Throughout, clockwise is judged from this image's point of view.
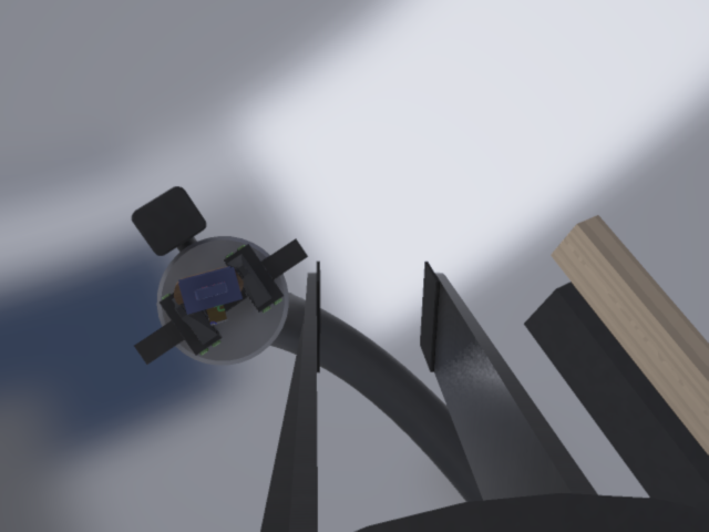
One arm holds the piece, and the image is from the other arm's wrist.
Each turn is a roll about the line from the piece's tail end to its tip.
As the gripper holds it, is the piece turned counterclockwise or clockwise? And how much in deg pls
18 deg clockwise

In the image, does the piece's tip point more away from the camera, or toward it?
Toward
